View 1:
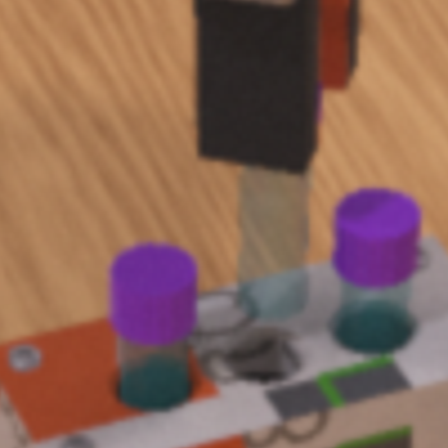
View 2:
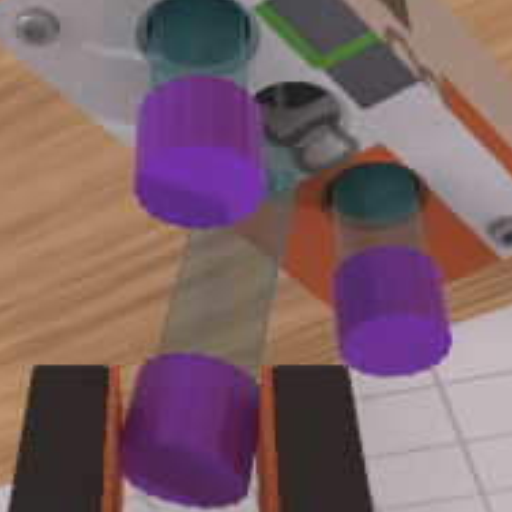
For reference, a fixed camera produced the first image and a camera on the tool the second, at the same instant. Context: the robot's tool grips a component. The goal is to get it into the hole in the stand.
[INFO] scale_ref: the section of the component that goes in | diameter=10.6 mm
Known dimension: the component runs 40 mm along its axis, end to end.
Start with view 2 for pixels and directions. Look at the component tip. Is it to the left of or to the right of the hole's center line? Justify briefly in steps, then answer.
Tip at (254,160), hole at (292,122)
Gap along the axis ≈ 5.8 mm
Pushed straight in, it lands at (252,124)
Its miss has a component of 39.2 px to the left
Scale that way ≈ 8.26 px/mm
Offset = 39.2 / 8.26 = 4.7 mm
Final answer: left
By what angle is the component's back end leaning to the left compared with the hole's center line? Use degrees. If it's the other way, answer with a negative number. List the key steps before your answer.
Tip at (254,160)
30 mm back along its center line: (201,387)
If it were straight, that would be at (266,387)
The difference has a component of 65.0 px to the left
At about 9.94 px/mm, that's 65.0 / 9.94 = 6.5 mm
Its back end leans asin(6.5 / 30) = 13° that way, so its tip points to the right
Final answer: 13
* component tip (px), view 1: (271,307)
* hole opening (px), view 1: (264,355)
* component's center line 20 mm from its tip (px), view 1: (275,188)
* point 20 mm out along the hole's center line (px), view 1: (265,252)
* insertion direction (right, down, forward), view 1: [0.07, 0.75, 0.66]
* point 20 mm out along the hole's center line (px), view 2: (303,256)
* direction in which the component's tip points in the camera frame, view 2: [0.21, -0.70, 0.68]
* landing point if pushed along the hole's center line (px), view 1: (270,336)
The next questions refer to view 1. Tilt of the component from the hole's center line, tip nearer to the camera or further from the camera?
nearer
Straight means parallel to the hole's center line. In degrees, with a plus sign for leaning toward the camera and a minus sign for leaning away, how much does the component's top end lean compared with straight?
-13°
